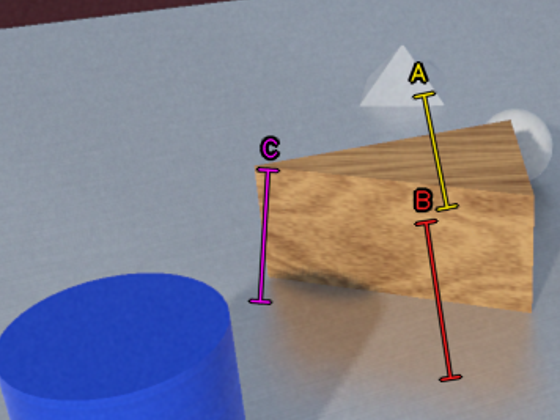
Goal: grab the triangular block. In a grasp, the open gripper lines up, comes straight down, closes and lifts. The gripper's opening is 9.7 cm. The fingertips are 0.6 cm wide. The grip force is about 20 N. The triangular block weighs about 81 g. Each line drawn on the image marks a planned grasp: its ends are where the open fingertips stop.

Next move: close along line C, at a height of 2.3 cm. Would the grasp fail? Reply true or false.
false
